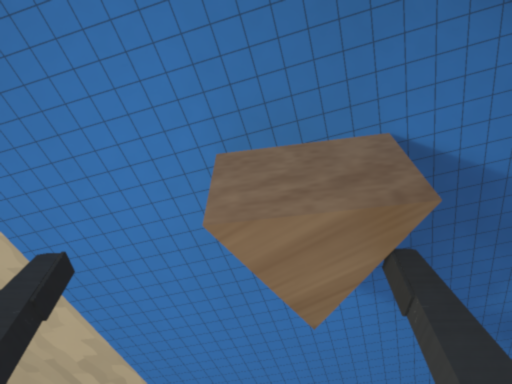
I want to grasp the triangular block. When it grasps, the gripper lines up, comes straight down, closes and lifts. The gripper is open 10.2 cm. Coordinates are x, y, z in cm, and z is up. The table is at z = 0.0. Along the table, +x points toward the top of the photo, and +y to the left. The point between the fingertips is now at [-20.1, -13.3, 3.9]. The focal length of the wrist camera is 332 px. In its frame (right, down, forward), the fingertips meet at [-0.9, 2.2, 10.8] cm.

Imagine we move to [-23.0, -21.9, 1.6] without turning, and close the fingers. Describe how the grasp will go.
A finger hits the triangular block on the way in.

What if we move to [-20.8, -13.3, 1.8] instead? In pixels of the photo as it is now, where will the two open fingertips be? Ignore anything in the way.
[101, 233] and [362, 229]
